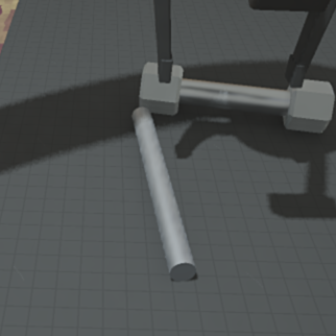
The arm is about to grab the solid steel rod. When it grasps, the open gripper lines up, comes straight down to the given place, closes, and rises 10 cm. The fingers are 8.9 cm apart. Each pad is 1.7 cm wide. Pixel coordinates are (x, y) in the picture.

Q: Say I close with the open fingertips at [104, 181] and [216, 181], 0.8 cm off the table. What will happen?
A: It's held firmly, and lifts cleanly.
